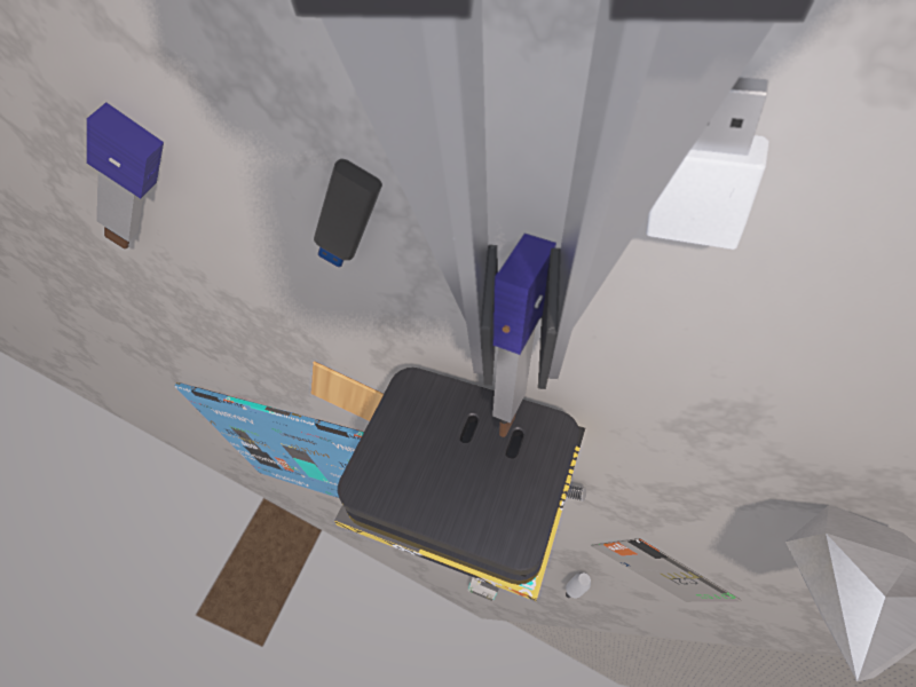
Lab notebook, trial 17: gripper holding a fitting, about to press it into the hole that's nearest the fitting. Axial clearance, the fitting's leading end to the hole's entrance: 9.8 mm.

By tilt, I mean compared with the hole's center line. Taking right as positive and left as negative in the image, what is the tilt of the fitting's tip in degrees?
-2°
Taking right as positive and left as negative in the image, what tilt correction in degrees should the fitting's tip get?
2°
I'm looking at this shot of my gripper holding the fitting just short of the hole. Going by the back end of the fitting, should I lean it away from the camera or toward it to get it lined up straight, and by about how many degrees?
Toward the camera, 6°
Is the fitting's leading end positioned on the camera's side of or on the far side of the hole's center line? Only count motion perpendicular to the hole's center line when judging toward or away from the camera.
Far side
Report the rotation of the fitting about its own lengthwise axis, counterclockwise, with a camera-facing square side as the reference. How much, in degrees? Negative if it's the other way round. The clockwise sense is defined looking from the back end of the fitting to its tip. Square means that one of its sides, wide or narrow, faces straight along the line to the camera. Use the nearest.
-18
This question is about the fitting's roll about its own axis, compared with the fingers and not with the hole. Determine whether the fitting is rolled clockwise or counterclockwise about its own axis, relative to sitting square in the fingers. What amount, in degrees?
Clockwise, 20°
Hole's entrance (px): x=514, y=442
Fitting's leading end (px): x=507, y=425
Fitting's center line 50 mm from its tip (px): x=519, y=314
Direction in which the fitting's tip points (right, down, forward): [0.00, 0.66, 0.76]
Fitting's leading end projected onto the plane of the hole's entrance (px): x=506, y=439
